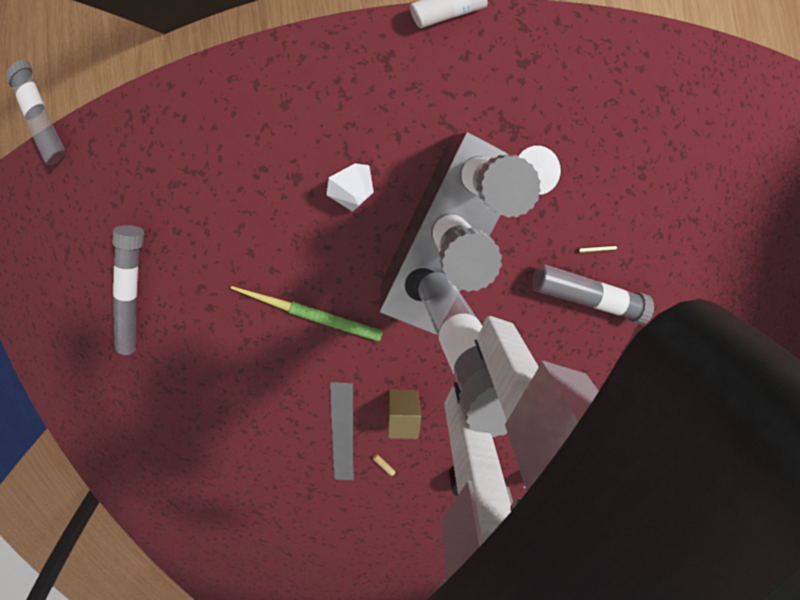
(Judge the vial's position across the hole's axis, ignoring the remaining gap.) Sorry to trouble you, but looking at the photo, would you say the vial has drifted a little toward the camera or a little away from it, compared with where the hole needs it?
away
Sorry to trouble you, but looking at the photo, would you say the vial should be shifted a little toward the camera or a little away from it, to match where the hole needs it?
toward
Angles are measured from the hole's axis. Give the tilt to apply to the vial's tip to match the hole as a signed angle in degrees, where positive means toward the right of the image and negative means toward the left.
+5°
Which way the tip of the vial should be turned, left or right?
It should be turned to the right.
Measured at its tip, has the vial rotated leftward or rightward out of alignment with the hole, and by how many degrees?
Leftward, 5°
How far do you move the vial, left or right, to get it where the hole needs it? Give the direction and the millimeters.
6.8 mm left
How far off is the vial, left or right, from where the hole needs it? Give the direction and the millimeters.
6.8 mm right
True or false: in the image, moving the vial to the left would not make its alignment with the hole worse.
True
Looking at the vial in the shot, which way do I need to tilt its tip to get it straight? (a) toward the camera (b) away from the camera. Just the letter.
b
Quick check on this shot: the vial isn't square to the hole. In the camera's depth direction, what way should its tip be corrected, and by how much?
Away from the camera, 4°
